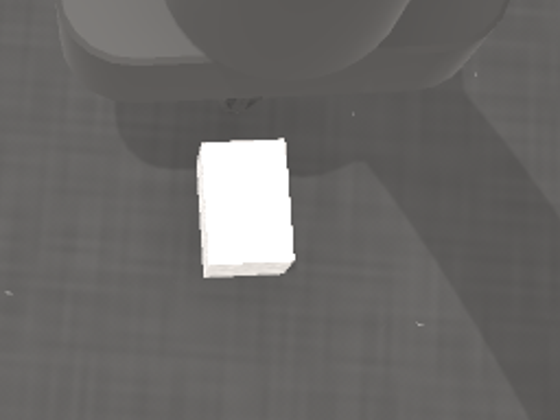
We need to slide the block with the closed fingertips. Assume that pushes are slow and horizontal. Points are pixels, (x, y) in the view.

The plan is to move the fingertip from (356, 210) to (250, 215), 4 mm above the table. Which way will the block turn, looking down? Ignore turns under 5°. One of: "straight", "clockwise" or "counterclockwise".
straight
